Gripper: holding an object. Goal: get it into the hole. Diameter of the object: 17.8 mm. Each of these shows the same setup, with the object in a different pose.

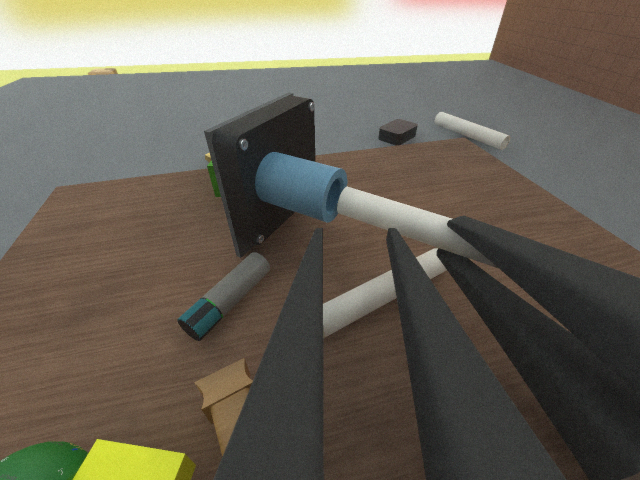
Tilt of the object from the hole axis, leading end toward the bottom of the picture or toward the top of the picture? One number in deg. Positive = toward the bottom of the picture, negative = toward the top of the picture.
-1
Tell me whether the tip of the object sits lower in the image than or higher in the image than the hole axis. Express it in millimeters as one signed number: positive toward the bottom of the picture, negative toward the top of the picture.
0.9
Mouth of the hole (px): (335, 196)
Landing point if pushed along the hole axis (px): (338, 198)
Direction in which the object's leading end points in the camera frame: [-0.87, -0.34, 0.35]

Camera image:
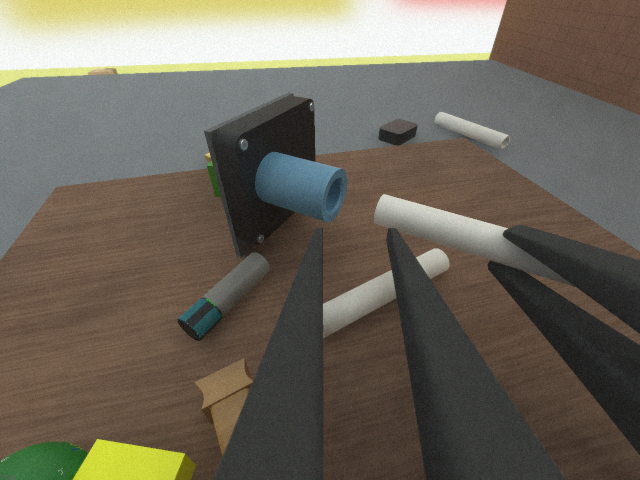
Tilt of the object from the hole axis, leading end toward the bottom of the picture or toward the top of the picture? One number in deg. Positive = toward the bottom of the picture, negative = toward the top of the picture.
0
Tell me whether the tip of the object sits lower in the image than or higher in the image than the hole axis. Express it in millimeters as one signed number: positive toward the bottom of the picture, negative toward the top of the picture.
-0.2
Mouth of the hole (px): (335, 196)
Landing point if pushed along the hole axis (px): (335, 196)
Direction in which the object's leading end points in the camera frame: [-0.87, -0.32, 0.37]

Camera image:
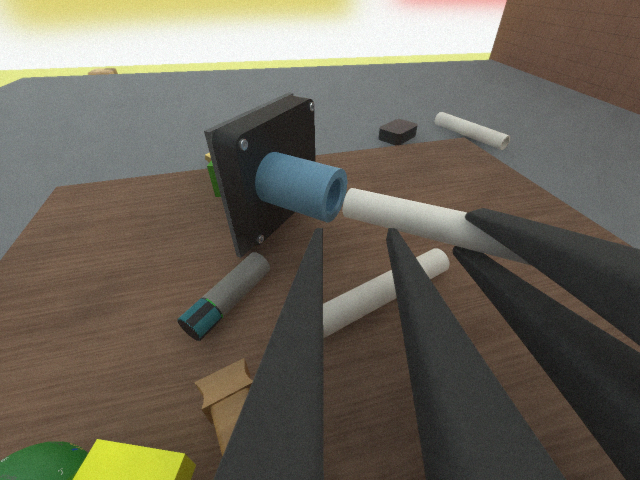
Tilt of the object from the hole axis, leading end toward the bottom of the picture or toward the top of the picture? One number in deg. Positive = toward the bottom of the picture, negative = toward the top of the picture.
3
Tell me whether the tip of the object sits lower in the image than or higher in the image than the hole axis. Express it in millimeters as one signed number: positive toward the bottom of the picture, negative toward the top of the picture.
1.3
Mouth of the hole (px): (335, 196)
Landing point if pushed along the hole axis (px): (333, 198)
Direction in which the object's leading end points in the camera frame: [-0.87, -0.27, 0.42]

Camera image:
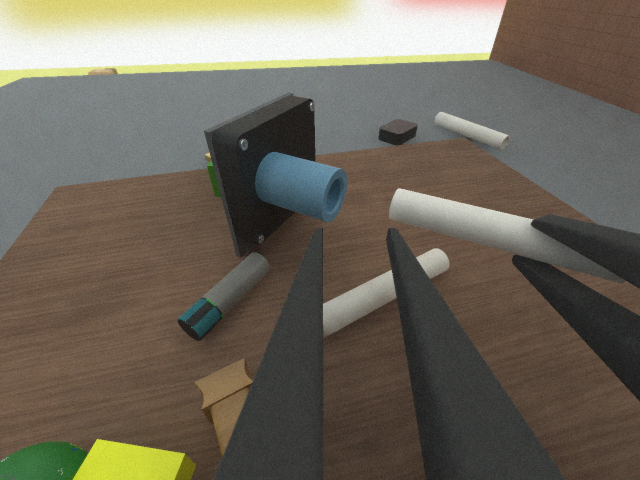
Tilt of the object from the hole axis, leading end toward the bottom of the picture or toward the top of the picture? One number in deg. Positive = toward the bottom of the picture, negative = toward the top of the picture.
1
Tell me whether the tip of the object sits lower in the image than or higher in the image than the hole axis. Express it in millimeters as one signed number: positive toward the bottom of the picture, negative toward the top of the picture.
-5.3
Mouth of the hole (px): (335, 196)
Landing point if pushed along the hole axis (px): (335, 187)
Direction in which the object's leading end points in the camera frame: [-0.86, -0.30, 0.41]

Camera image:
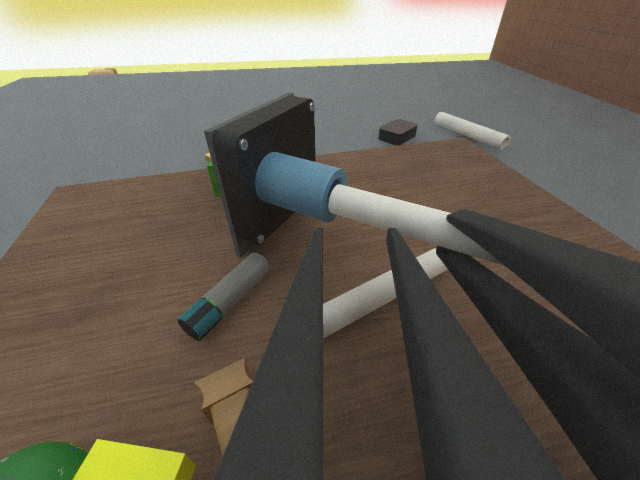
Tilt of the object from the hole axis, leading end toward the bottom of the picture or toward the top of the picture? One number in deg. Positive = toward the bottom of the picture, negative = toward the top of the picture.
1
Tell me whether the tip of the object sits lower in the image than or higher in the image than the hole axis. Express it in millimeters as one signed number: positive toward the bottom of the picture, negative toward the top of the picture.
1.4
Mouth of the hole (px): (335, 196)
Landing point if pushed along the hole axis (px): (331, 197)
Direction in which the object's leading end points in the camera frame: [-0.86, -0.30, 0.41]

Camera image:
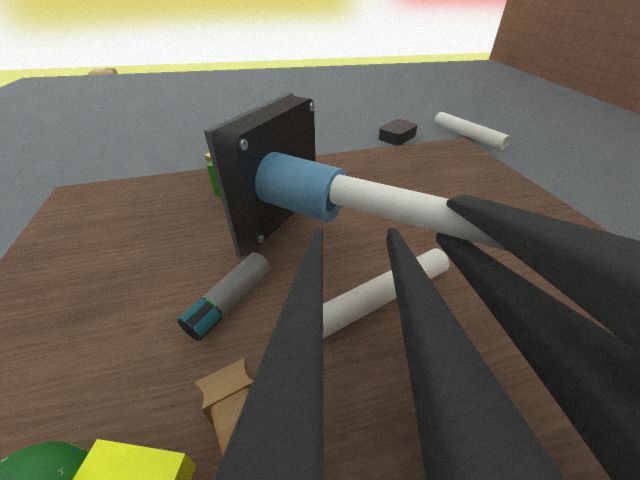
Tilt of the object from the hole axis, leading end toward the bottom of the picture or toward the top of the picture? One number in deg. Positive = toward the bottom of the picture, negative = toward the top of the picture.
2
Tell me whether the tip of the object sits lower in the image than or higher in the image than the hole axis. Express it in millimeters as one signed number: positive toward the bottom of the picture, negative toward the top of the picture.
-4.3
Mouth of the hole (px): (335, 196)
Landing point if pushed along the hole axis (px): (335, 188)
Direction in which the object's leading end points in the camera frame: [-0.85, -0.29, 0.44]

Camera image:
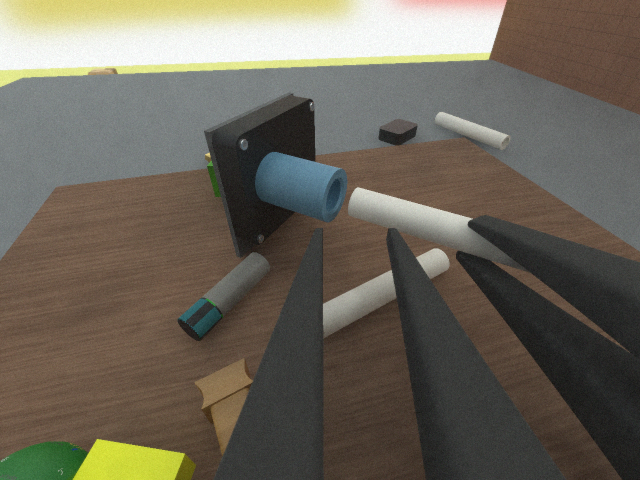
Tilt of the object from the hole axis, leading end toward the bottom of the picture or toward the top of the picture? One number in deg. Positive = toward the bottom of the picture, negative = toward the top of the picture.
0
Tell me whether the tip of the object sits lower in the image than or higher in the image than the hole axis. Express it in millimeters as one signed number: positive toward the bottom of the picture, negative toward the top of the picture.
0.0
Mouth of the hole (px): (335, 196)
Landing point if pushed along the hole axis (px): (335, 196)
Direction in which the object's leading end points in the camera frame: [-0.87, -0.32, 0.37]

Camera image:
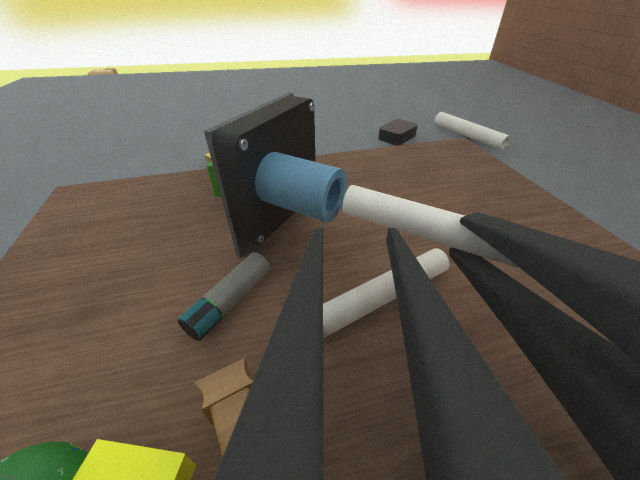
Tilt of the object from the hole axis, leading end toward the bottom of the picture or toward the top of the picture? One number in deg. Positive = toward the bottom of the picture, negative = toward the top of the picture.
0
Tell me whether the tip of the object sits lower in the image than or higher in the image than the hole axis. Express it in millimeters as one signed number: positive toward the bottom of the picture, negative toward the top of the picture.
-0.6
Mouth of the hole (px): (335, 196)
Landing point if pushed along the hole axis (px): (335, 195)
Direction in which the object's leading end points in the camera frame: [-0.87, -0.32, 0.37]
